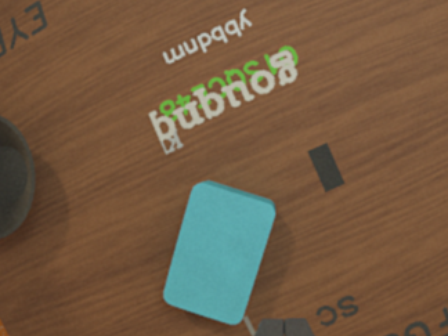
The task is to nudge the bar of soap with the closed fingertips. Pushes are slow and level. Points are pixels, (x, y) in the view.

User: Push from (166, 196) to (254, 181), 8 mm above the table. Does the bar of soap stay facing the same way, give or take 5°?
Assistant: No

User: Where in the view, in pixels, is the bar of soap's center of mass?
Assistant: (219, 251)
